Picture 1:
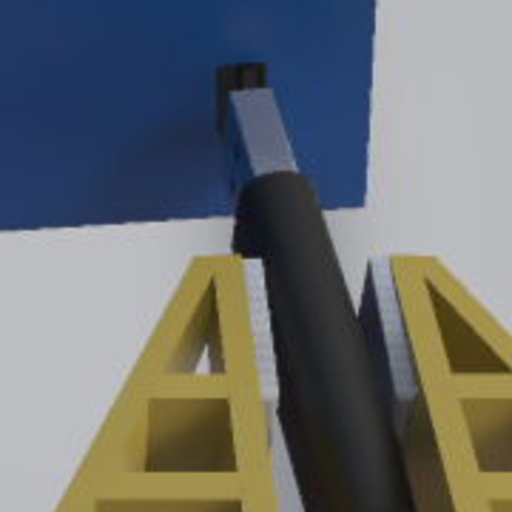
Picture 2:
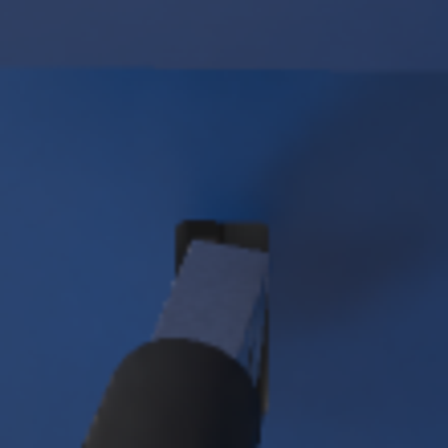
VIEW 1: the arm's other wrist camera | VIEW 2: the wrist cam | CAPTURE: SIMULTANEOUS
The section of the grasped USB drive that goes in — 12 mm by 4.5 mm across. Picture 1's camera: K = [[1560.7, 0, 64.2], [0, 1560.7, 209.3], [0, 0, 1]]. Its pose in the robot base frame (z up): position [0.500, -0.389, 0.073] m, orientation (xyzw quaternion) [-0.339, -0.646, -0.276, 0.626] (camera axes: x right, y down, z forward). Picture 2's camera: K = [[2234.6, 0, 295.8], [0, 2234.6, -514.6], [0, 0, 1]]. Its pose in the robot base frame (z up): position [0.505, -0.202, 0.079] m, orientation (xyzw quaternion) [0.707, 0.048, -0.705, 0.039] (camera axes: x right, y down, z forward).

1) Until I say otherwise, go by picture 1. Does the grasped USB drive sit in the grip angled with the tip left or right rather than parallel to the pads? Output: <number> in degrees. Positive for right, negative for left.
-9
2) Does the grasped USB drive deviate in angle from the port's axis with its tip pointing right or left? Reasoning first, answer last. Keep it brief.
Tip at (243, 127)
30 mm back along its center line: (314, 360)
If it were straight, that would be at (271, 338)
The difference has a component of 41.2 px right
At about 10.86 px/mm, that's 41.2 / 10.86 = 3.8 mm
Its tail end leans asin(3.8 / 30) = 7° that way, so its tip points left
Answer: Left
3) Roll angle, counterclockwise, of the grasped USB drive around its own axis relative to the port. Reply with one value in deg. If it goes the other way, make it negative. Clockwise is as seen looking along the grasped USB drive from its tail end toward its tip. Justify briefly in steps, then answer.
Across its tip, its midline runs from (223, 129) to (264, 125)
Matched to the port, that would run from (222, 130) to (264, 123)
So it's rolled about 5° clockwise
Answer: -5
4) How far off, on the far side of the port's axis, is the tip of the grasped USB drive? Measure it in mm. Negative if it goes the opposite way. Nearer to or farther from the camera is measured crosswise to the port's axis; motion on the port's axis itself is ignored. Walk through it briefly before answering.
Picture 1: tip at (243, 127), port at (241, 110)
Picture 2: tip at (220, 347), port at (221, 321)
Let g be the gap along the axis, d the offset away from picture 1's camera, and s the offset to the right in picture 1
s ≈ 0.0 mm
In picture 1 it looks 1.8 mm out along the axis: 0.64 g + 0.76 d = 1.8
In picture 2 it looks 1.3 mm out along the axis: 0.58 g - 0.81 d + 0.1 s = 1.3
Solving: g = 2.6 mm, d = 0.2 mm
Answer: 0.2
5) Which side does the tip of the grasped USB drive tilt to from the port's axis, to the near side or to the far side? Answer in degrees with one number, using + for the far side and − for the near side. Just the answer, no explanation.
-9
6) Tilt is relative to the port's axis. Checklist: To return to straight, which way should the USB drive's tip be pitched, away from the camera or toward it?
The tip should be pitched 9° away from the camera.
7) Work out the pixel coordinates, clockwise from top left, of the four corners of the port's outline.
(215, 65), (266, 61), (266, 153), (218, 156)
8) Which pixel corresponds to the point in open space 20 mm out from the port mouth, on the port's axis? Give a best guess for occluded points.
(258, 241)
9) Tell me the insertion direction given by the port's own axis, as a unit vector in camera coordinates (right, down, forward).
[0.00, -0.69, 0.73]
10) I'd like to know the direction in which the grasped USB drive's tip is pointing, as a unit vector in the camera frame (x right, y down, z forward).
[-0.15, -0.76, 0.63]
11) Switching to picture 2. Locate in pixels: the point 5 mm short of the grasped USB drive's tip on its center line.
(203, 395)
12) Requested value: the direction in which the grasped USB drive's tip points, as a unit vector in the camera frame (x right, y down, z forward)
[0.14, -0.12, 0.98]
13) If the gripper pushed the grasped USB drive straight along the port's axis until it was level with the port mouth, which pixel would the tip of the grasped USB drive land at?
(221, 318)
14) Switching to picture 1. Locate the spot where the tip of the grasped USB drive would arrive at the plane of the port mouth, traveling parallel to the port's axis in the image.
(241, 111)
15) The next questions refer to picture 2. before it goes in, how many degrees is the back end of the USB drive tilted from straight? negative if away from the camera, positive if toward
+8°
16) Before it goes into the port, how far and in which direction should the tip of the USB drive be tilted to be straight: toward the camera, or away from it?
8° toward the camera
